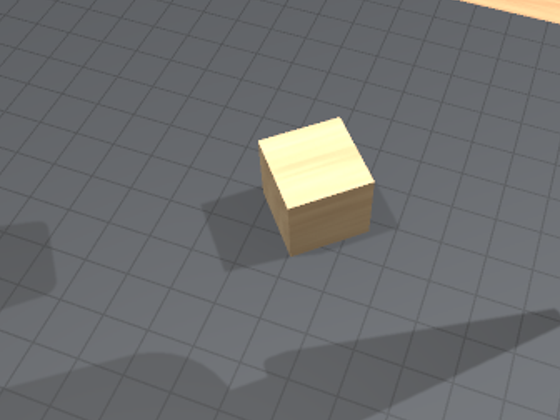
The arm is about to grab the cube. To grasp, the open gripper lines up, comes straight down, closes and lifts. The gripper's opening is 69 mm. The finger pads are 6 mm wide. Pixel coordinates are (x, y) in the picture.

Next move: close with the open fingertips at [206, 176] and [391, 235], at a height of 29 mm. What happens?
A finger catches its edge, and pushes it aside.
